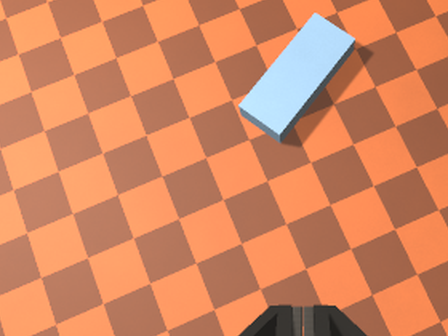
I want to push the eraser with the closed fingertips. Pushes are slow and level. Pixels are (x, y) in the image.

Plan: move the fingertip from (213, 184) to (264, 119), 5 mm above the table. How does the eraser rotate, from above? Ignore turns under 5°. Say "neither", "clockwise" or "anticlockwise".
neither
